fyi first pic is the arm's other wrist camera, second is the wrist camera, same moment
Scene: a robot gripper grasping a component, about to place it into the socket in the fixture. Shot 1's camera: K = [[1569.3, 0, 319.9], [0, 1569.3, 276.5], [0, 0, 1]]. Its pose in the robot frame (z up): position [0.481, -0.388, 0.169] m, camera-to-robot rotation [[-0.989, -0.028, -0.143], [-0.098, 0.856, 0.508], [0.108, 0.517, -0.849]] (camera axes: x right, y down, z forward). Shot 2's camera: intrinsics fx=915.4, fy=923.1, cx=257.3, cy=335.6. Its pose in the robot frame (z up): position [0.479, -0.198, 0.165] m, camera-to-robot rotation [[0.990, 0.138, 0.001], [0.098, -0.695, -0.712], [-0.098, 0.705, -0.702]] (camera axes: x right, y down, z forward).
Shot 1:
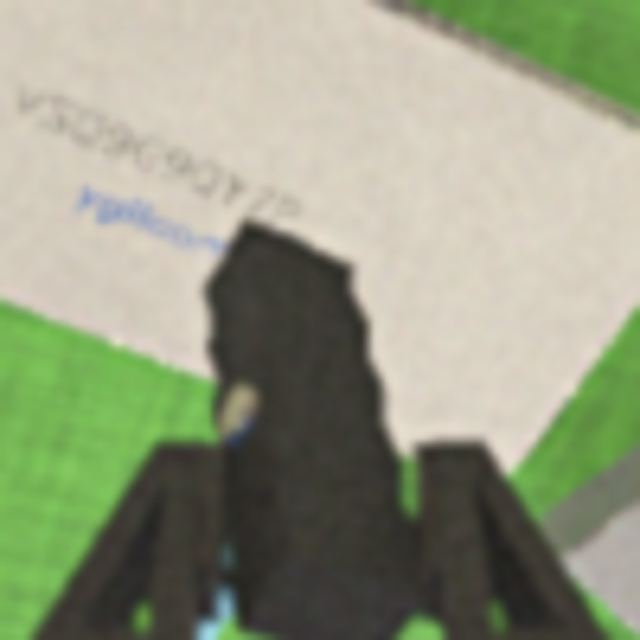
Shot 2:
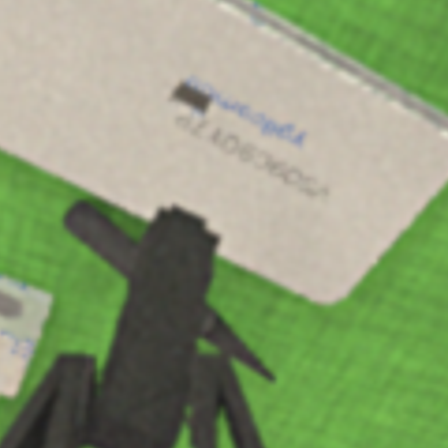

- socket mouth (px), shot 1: (272, 246)
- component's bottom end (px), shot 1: (273, 250)
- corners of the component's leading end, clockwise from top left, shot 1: (253, 217), (316, 244), (293, 282), (230, 256)
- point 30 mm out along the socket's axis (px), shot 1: (296, 393)
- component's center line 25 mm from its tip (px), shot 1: (296, 390)
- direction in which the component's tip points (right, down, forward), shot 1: [-0.11, -0.52, 0.85]
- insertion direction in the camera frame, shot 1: [-0.11, -0.52, 0.85]
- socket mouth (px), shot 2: (191, 99)
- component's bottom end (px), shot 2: (185, 219)
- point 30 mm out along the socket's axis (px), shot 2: (165, 191)
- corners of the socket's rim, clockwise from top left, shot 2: (179, 79), (214, 99), (202, 119), (168, 100)
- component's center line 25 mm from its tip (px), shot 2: (162, 311)
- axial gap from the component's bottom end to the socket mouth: 21.9 mm
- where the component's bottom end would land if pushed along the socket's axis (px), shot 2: (201, 153)
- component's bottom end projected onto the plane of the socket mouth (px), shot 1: (258, 154)
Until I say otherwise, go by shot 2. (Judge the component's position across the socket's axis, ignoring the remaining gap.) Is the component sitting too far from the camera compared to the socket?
Yes
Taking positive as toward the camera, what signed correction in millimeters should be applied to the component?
+11.5 mm
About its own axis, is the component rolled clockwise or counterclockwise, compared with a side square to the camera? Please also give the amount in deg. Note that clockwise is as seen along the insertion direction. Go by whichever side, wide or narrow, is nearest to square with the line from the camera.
15° clockwise
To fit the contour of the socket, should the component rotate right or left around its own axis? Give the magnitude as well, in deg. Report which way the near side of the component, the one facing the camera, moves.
0°
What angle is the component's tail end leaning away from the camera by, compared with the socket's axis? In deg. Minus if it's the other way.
0
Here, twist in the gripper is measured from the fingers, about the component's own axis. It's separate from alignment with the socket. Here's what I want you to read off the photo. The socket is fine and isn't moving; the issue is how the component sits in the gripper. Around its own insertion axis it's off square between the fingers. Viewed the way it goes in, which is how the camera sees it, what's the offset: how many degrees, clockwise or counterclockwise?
29 degrees clockwise
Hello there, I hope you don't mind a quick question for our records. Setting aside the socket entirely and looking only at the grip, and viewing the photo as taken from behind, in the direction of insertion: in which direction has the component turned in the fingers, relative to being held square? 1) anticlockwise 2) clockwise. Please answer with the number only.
2
